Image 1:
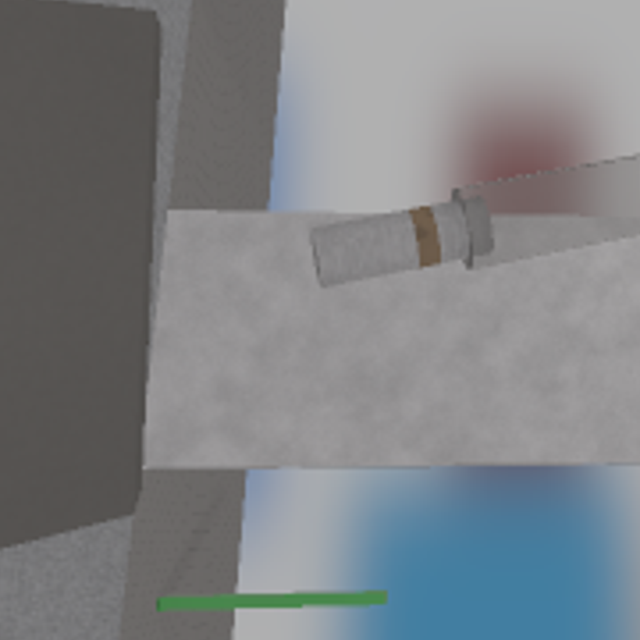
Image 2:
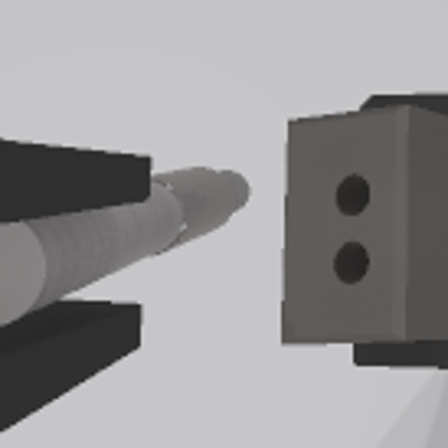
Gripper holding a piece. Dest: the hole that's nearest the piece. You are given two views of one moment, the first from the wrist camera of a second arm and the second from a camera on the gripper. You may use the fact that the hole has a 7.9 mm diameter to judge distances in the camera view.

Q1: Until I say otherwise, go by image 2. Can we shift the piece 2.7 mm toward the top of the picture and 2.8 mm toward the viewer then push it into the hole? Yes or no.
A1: No. Tilt the piece's rear end 6 degrees toward the top of the picture and 33 degrees away from the viewer, pivoting on its leading end. Then make that move, and guide it straight in.
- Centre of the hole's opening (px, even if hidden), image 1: (96, 304)
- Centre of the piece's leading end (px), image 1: (315, 258)
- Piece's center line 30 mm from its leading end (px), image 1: (557, 210)
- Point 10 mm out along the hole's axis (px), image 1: (191, 294)
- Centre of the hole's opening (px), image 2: (352, 195)
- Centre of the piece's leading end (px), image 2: (227, 191)
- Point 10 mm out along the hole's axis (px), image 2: (316, 189)
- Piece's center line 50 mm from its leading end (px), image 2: (126, 222)
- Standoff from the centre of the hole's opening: 27.8 mm
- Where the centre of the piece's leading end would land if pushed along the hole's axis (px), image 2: (338, 207)
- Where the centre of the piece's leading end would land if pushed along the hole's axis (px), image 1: (81, 278)
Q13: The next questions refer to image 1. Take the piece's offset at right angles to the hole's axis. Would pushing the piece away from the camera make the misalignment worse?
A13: Yes
